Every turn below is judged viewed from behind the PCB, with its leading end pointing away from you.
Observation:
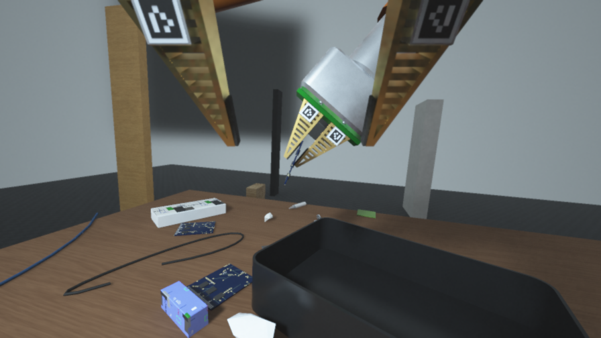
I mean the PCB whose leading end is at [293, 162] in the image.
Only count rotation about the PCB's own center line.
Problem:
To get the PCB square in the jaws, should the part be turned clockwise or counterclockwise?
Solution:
Counterclockwise
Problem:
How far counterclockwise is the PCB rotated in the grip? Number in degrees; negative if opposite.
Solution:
-18
